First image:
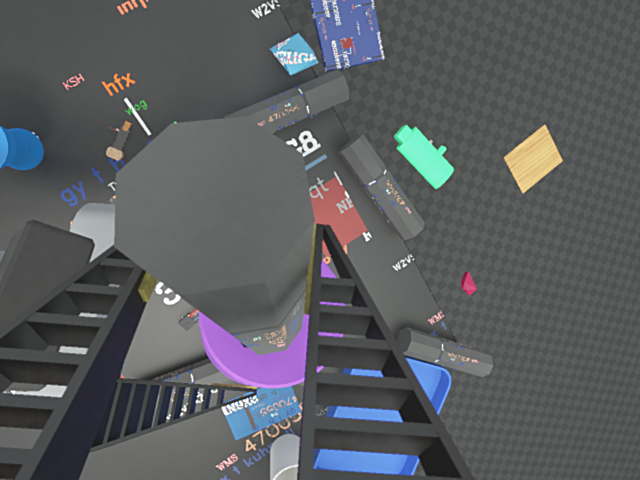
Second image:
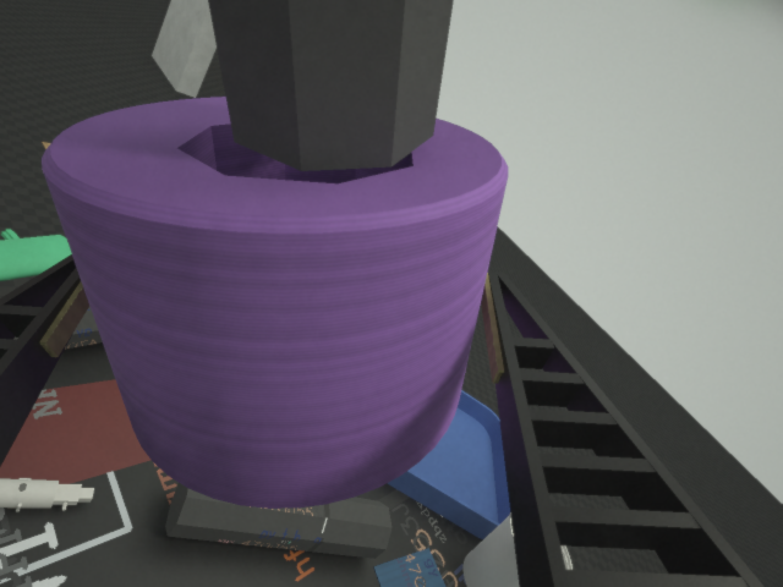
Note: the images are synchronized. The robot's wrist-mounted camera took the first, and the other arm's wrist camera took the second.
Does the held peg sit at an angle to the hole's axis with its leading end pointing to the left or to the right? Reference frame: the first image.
right
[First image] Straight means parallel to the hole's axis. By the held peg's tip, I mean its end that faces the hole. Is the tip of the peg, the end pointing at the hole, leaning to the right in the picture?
Yes
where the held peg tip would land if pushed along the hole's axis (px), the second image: (332, 143)
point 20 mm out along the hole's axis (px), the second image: (300, 2)
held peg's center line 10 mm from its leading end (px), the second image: (331, 55)
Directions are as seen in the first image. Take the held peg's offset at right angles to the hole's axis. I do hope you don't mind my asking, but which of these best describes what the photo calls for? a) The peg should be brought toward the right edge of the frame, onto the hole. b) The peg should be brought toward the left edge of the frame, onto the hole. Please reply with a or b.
b
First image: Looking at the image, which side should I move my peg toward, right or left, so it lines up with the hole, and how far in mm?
Left, 1.7 mm
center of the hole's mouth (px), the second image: (304, 144)
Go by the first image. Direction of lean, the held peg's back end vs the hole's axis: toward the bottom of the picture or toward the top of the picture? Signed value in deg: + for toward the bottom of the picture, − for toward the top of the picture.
-1
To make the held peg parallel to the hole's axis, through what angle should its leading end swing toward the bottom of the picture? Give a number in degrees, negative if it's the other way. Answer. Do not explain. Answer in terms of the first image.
-1
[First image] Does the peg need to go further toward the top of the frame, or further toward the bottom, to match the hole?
Further toward the top
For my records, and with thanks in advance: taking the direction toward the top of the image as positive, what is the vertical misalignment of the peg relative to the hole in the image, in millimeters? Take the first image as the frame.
-4.6 mm
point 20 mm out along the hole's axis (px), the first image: (270, 304)
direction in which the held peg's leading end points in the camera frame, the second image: [-0.08, 0.70, 0.71]
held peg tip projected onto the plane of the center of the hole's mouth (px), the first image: (267, 321)
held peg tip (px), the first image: (268, 320)
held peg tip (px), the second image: (333, 120)
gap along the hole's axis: 3.8 mm
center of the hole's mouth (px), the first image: (264, 311)
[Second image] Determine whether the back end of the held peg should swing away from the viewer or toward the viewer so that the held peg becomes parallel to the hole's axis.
away
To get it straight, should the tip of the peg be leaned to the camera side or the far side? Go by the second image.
Lean it 13° to the camera side.
